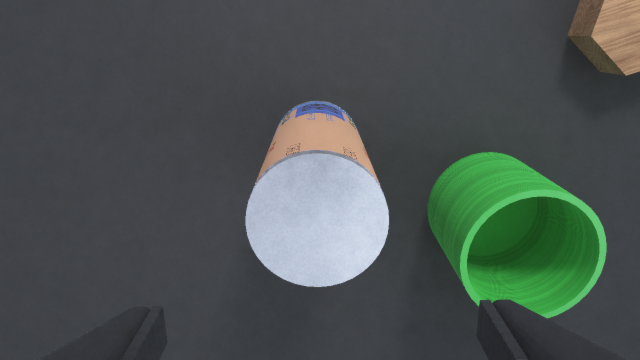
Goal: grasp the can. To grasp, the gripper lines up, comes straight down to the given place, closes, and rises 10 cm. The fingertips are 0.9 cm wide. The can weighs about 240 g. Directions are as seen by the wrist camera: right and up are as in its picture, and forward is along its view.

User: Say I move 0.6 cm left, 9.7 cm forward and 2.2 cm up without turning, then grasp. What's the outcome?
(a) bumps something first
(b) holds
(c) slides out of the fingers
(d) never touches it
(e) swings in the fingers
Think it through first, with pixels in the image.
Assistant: Open fingertips: (225, 202) and (388, 199)
Their height above the table: 10.9 cm
Way in: clear.
The fingers overlap it by 2.5 cm from their tips.
Width at the pads: 5.3 cm
Once gripped, the pads press on it head-on.
Weight: about 240 g
Center of mass: (317, 172), 0.0 cm horizontally from the middle of where it's gripped
The pads can hold that.
Answer: b
